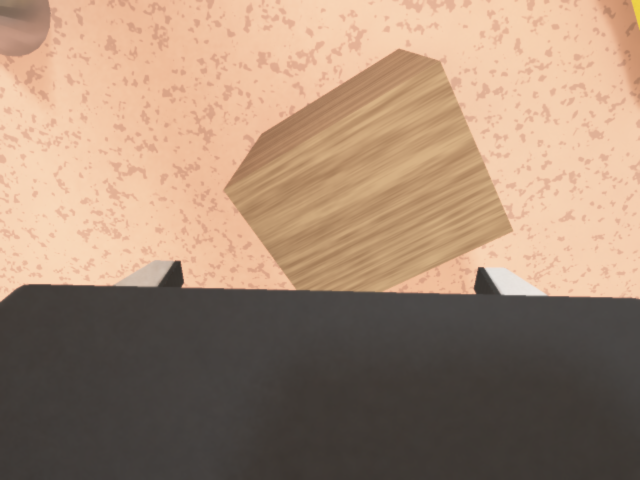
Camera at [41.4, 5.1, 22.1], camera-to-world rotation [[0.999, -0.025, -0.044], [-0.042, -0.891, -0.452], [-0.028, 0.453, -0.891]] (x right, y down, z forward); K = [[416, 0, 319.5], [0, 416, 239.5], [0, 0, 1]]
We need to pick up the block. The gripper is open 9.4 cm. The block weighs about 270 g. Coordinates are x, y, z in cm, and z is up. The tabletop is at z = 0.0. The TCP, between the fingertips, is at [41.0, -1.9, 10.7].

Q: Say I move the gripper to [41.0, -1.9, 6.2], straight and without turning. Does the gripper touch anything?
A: Yes

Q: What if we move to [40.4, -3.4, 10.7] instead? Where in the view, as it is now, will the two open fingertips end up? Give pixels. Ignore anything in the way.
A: [171, 308] and [449, 314]

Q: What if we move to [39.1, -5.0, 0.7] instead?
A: [215, 227] and [379, 230]

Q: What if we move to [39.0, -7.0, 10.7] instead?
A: [156, 385] and [404, 392]

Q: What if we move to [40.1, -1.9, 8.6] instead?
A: [177, 243] and [433, 248]

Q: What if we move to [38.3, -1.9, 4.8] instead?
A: [166, 204] and [374, 208]

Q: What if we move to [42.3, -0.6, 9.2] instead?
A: [226, 215] and [504, 220]

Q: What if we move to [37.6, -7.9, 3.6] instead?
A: [184, 298] and [356, 302]
